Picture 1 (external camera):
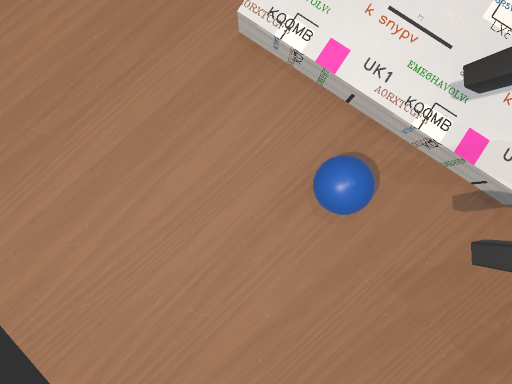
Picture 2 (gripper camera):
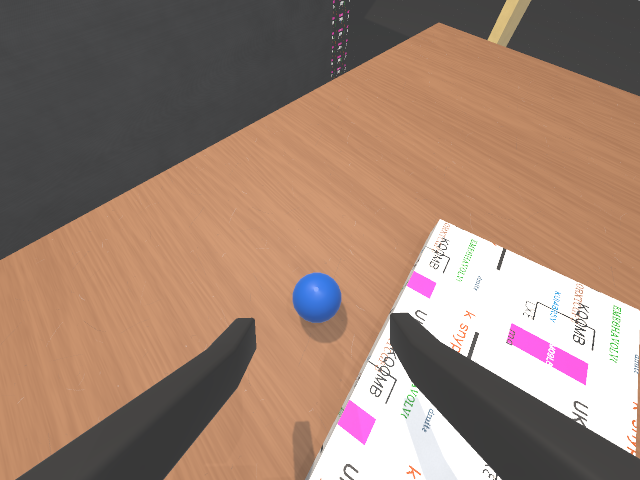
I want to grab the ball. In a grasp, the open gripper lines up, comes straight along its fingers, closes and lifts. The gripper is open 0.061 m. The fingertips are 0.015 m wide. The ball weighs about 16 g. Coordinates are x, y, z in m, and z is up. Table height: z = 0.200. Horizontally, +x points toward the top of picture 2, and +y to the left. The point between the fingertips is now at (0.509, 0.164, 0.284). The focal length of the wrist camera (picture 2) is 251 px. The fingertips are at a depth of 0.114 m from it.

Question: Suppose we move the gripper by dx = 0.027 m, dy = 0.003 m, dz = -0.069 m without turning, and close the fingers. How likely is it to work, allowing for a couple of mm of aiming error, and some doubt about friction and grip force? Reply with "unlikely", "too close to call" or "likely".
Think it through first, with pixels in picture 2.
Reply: Open fingertips: (278, 311) and (360, 308)
Their height above the table: 0.014 m
Way in: clear.
The fingers overlap it by 0.016 m from their tips.
Width at the pads: 0.035 m
Once gripped, the pads press on it about 20° from head-on.
Weight: about 16 g
Center of mass: (316, 297)
The pads can hold that.
Answer: likely
